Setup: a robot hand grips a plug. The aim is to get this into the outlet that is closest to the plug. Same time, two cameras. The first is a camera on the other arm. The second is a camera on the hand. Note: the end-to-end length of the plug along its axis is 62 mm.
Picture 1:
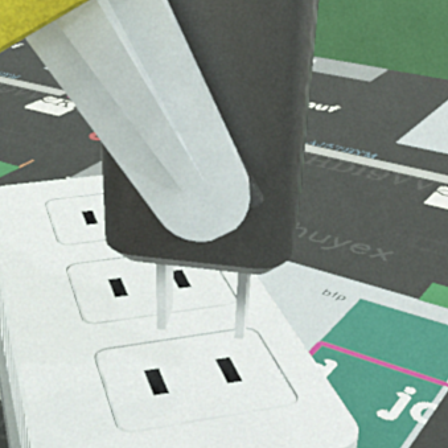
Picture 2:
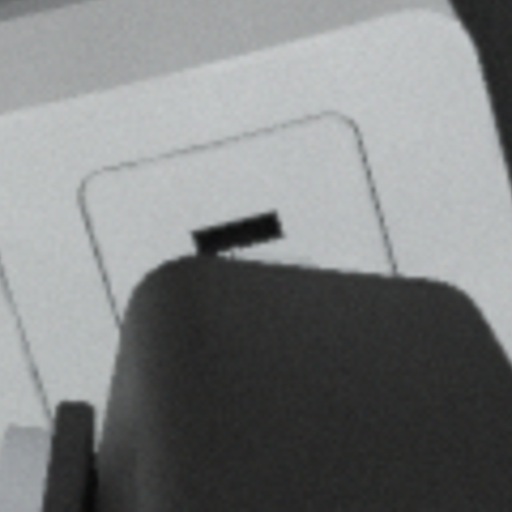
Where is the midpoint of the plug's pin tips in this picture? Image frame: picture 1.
[202, 324]

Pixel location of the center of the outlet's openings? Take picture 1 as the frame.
[192, 375]

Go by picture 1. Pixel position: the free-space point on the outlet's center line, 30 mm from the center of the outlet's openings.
[192, 215]

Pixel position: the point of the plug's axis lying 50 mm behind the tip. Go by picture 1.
[211, 23]

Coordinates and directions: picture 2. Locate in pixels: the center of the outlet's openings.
[256, 298]

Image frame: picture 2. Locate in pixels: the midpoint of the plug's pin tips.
[255, 329]

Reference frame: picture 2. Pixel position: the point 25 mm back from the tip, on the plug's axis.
[291, 476]

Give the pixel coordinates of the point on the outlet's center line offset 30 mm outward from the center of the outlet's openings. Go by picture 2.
[268, 467]

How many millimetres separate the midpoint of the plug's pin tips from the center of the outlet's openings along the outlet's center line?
10.0 mm

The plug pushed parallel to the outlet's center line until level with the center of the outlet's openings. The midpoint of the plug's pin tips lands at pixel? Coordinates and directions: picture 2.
[252, 281]

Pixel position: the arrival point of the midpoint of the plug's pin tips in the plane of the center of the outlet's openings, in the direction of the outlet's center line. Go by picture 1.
[202, 374]

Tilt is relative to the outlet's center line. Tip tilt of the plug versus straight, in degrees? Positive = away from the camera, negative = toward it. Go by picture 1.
+4.0°

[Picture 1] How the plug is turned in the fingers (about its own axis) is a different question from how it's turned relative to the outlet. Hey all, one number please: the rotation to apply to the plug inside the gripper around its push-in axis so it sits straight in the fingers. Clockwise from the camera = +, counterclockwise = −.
-7.5°

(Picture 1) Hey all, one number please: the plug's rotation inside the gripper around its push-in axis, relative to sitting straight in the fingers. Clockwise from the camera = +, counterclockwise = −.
7.5°

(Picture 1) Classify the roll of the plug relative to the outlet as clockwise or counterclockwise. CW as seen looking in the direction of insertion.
clockwise

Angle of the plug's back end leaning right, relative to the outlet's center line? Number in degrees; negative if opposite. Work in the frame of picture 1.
1.0

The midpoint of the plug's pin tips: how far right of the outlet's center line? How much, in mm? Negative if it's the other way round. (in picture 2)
-0.3
